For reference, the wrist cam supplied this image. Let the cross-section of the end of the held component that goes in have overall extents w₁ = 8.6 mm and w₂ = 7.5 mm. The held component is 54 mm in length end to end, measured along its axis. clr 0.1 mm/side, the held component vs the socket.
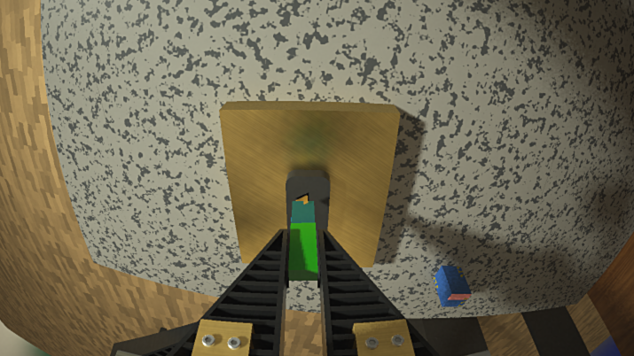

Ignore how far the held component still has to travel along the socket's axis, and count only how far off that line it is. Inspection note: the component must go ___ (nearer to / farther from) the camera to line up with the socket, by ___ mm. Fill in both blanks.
Farther from, 5.8 mm

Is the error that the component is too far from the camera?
No

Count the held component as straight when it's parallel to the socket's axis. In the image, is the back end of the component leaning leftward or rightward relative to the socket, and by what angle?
Rightward, 3°

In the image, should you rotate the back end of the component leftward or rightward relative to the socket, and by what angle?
Leftward, 3°

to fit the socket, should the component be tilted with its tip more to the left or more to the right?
right
